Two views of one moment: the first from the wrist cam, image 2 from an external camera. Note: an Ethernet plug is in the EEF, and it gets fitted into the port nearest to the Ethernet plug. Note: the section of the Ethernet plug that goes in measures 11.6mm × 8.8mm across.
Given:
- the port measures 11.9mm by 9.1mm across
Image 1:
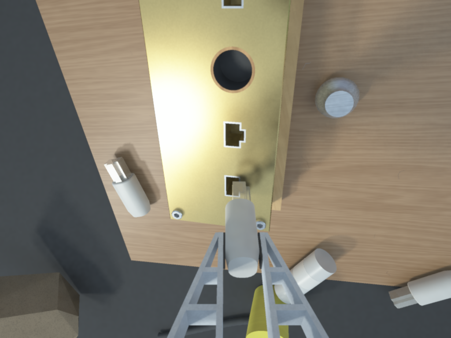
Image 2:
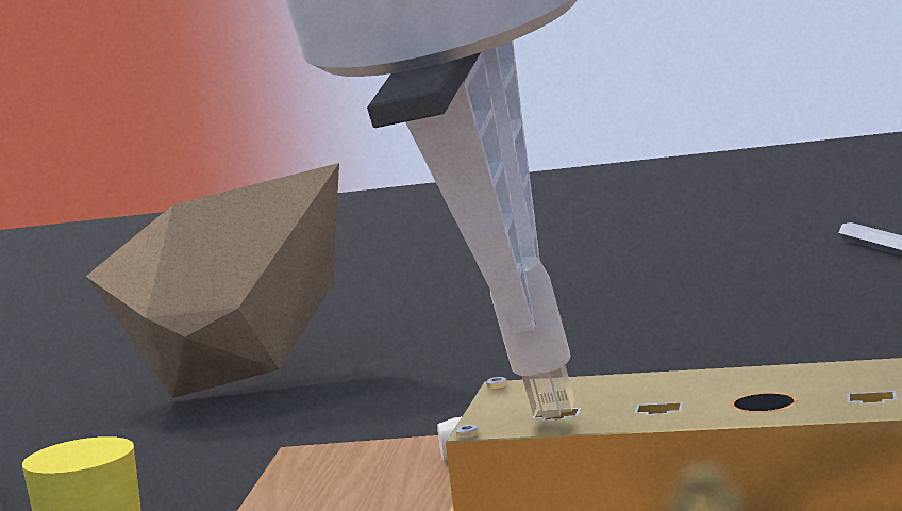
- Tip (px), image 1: (238, 189)
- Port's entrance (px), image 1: (232, 186)
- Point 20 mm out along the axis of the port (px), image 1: (224, 210)
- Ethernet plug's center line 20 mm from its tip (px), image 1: (240, 218)
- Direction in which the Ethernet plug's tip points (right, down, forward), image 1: [0.00, -0.62, 0.79]
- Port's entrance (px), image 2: (556, 413)
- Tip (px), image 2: (554, 409)
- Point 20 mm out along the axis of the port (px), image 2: (549, 347)
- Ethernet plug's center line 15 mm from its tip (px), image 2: (541, 363)
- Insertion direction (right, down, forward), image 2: [0.12, 0.97, 0.19]
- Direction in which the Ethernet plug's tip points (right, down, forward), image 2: [0.26, 0.90, 0.35]
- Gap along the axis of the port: 2.4 mm
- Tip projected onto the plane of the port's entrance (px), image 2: (555, 417)
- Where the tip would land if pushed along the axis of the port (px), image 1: (239, 187)

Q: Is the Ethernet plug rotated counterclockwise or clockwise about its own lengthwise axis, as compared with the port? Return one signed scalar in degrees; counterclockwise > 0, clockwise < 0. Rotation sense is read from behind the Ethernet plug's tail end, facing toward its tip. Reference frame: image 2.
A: -1

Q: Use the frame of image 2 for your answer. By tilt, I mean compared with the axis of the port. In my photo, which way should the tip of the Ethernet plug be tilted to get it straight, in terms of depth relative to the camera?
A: Toward the camera

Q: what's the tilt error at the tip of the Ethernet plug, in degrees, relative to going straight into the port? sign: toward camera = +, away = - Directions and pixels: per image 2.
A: -10°

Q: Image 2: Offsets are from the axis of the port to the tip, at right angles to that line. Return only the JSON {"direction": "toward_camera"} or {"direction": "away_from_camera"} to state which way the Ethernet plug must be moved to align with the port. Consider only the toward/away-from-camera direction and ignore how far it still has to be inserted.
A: {"direction": "away_from_camera"}

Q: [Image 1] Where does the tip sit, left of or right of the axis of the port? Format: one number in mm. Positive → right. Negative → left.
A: +3.7

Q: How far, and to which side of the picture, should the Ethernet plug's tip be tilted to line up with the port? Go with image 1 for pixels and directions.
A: 12° to the right

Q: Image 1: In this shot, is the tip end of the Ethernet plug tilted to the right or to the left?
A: It's tilted to the left.
